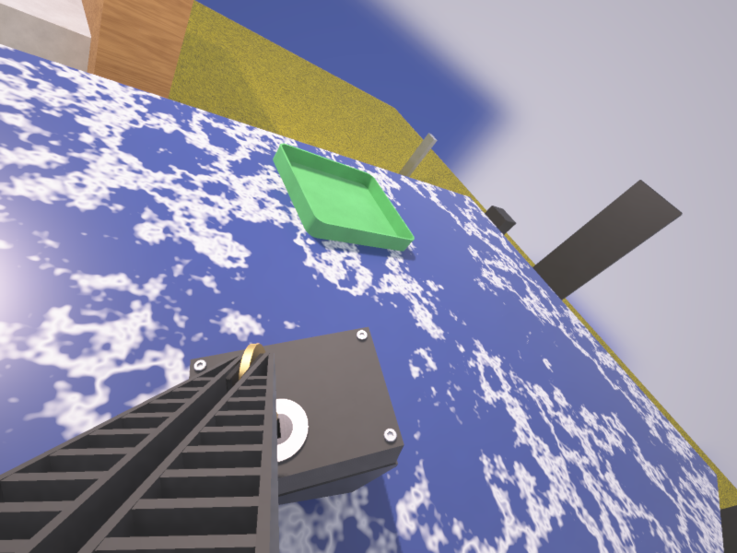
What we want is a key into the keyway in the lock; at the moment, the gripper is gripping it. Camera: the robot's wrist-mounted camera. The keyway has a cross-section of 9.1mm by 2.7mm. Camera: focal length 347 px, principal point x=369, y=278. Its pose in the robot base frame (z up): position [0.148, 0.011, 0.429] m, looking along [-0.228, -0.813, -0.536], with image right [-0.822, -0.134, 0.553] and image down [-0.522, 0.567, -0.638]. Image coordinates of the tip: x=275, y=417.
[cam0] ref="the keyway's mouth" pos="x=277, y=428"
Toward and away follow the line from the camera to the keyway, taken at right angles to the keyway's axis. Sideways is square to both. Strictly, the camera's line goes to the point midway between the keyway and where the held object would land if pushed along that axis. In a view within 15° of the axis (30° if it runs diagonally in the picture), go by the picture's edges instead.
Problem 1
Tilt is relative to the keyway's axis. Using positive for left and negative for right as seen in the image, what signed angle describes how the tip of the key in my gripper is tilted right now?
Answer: -2°
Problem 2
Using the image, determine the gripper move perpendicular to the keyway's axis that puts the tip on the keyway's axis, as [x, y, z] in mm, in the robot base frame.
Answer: [-2.5, 4.4, 0.2]
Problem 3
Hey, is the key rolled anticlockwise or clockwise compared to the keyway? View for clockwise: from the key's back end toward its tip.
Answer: clockwise
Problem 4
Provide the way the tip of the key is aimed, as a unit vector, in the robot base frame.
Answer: [-0.55, -0.17, -0.82]
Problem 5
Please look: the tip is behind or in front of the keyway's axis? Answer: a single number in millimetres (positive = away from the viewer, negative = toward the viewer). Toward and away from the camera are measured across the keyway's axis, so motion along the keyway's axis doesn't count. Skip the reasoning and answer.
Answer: 5.0
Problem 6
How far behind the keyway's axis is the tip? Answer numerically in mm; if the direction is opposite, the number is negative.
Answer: 5.0
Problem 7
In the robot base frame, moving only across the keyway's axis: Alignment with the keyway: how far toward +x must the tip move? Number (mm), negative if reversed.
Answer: -2.5
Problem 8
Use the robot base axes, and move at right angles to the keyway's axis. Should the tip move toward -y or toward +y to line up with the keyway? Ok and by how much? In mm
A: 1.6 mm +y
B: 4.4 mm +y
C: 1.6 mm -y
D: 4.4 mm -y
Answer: B
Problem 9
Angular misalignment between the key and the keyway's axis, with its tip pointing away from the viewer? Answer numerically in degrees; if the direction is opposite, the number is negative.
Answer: -6
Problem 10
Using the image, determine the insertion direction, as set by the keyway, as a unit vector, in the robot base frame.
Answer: [-0.46, -0.23, -0.86]
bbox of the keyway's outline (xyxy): [273, 418, 281, 439]
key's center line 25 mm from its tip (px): x=262, y=392
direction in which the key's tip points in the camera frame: [0.02, 0.71, 0.70]
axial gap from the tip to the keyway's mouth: 1.3 mm
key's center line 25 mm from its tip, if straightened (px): x=267, y=396
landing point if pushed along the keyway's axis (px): x=275, y=418
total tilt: 7°
